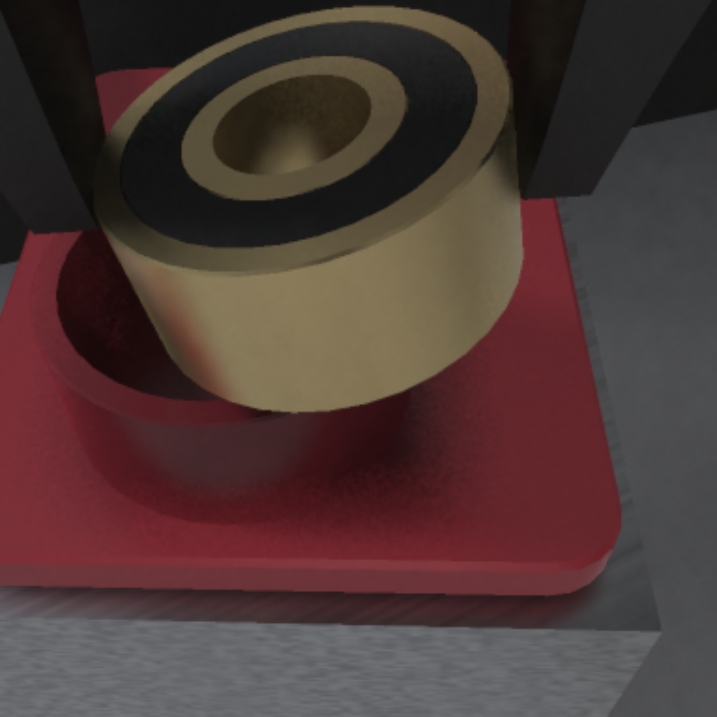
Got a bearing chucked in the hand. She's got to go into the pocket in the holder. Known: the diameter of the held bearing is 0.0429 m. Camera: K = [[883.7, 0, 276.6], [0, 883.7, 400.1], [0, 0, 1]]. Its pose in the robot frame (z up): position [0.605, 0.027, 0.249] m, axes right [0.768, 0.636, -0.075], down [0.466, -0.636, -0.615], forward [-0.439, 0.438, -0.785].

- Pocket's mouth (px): (221, 269)
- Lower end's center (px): (331, 265)
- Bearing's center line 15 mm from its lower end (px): (301, 159)
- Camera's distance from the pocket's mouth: 11.6 cm
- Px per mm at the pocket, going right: 7.7
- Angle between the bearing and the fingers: 11 degrees
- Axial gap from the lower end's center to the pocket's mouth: 7.6 mm
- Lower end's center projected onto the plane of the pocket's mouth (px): (333, 310)

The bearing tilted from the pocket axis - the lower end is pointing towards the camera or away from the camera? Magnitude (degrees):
Towards, 2 degrees

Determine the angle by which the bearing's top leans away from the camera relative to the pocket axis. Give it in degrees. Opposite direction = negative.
+2

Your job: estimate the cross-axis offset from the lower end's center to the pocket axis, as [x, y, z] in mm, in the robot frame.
[-16.2, -2.6, 0.0]

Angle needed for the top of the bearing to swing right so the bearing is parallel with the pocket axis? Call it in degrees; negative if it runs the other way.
+10

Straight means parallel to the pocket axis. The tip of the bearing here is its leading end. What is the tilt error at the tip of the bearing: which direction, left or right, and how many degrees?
Right, 10°

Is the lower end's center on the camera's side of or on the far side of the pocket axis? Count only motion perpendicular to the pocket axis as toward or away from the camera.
Camera's side

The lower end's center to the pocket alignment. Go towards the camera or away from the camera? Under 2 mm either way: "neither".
Away

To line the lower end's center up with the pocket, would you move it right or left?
Left

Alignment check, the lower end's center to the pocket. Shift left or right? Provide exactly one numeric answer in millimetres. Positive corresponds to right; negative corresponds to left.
-13.4

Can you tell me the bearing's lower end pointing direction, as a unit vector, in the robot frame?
[0.16, 0.10, -0.98]

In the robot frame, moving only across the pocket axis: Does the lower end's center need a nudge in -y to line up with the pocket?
Yes
